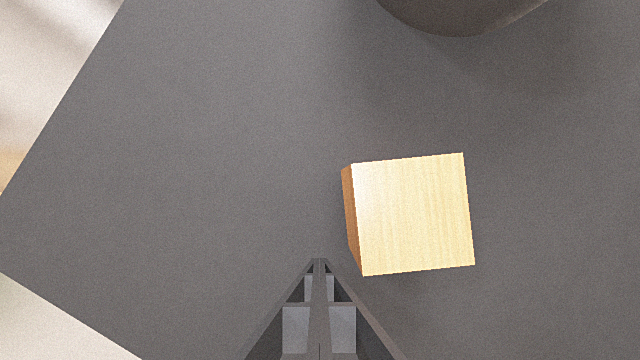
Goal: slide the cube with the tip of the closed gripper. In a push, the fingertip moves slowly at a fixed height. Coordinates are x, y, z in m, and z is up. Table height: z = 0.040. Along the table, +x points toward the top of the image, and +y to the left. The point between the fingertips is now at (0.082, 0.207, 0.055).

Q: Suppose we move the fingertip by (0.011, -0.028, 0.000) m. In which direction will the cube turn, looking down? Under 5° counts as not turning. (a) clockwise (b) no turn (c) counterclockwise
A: c
